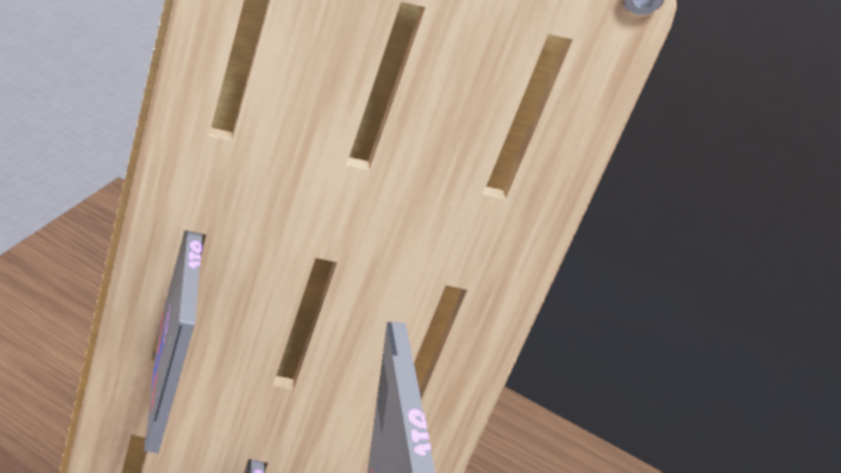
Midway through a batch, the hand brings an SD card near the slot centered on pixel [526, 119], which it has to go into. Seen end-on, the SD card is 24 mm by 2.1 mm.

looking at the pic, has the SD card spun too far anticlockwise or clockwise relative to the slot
anticlockwise

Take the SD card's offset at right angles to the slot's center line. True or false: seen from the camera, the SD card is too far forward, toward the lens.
False

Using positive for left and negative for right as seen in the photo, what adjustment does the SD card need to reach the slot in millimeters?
-25.5 mm

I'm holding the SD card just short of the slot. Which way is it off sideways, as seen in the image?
Left.
